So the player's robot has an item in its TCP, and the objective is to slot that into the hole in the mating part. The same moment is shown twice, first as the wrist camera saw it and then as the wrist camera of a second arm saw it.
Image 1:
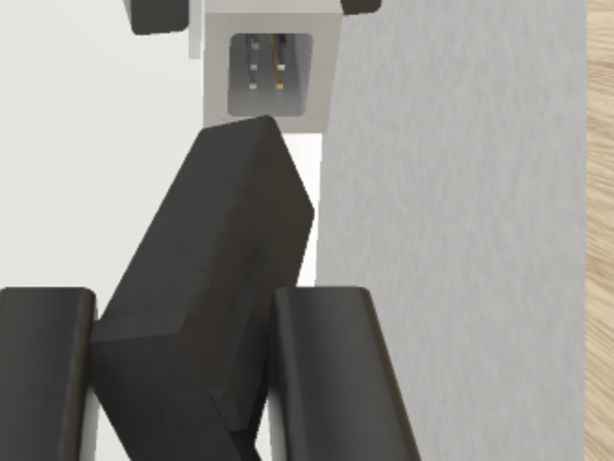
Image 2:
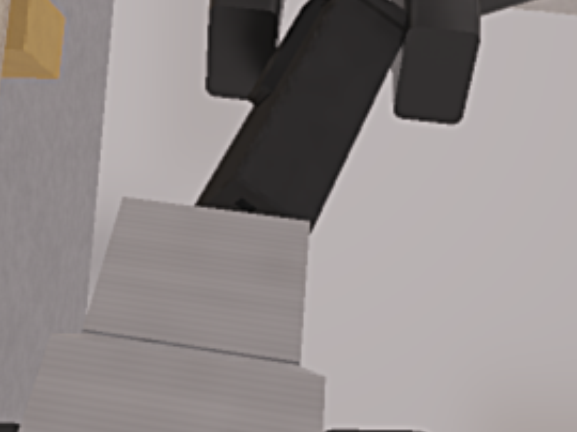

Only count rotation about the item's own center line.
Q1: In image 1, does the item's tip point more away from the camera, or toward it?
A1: Away

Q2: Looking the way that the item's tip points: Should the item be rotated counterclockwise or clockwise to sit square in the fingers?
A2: Clockwise

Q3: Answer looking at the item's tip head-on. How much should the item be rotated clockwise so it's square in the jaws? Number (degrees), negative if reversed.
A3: -25

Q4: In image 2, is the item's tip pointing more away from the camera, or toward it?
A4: Toward
